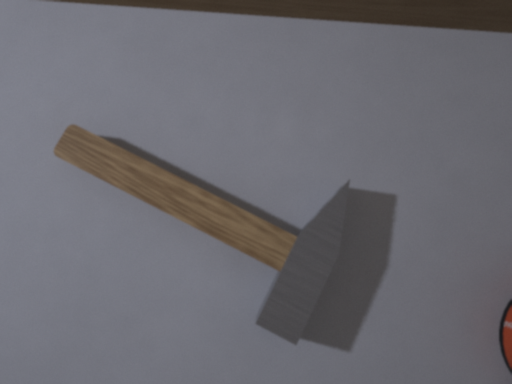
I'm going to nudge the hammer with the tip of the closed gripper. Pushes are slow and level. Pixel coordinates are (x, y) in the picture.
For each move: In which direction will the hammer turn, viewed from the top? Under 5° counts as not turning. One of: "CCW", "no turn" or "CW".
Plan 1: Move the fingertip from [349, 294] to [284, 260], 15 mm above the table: no turn
